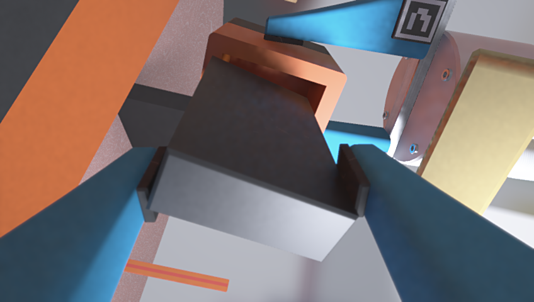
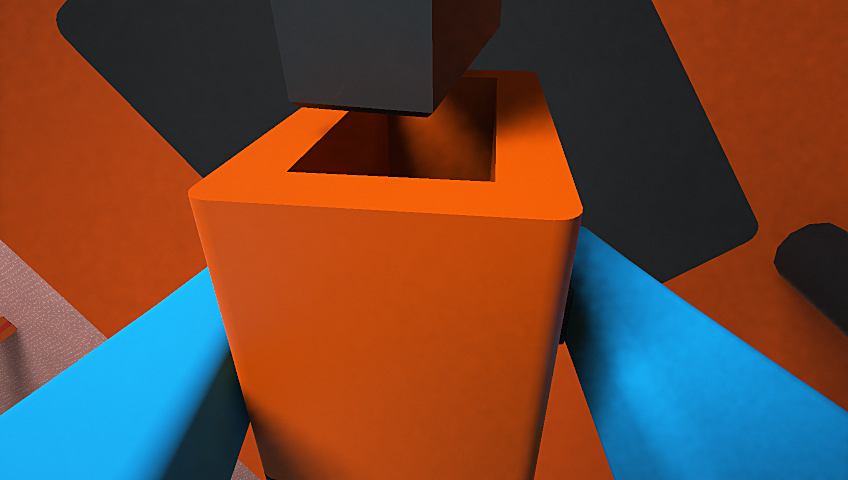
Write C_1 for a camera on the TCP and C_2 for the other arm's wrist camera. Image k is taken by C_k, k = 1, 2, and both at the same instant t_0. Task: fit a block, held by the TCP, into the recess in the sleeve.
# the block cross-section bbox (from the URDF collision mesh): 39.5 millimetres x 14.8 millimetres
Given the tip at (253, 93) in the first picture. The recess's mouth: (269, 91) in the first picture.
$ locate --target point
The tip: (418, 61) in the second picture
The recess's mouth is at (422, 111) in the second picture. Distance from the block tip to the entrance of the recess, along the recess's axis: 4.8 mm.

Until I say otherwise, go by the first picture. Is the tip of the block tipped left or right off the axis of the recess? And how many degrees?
Left, 4.9°
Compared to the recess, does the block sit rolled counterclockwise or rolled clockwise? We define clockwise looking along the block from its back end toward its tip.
Clockwise
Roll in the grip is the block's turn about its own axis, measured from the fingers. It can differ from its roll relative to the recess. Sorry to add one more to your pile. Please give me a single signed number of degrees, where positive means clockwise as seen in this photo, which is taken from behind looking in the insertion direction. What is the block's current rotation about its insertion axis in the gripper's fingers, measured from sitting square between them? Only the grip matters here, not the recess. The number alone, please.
25.0
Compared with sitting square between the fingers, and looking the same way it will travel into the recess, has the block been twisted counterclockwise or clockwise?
clockwise
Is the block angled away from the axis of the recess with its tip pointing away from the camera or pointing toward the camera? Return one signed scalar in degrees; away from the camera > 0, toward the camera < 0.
-0.9
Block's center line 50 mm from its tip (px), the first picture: (254, 162)
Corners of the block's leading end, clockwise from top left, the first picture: (213, 57), (304, 98), (288, 125), (201, 89)
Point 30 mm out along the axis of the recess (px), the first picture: (265, 119)
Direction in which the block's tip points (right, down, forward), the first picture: [-0.04, -0.51, 0.86]
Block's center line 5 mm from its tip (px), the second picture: (417, 19)
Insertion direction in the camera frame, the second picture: [0.01, 0.86, 0.50]
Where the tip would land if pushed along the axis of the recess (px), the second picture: (418, 99)
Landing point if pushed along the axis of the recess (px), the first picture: (254, 90)
